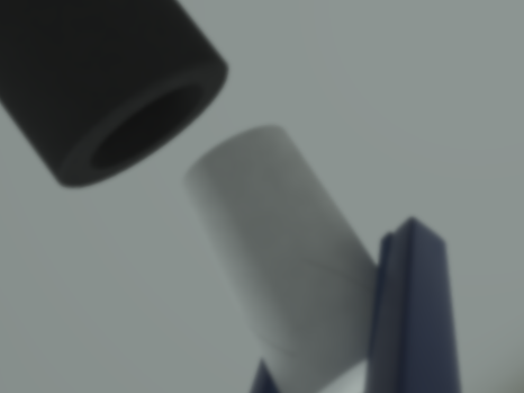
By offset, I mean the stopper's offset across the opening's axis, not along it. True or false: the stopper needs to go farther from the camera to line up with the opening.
True
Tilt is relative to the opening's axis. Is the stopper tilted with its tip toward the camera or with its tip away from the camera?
It's tilted 10° with its tip away from the camera.
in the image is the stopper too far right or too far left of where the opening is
too far right
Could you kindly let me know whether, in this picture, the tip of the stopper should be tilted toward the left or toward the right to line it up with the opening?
The tip should be tilted toward the left.
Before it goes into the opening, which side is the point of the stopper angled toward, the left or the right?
It's angled toward the right.
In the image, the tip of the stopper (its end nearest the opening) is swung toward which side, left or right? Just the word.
right
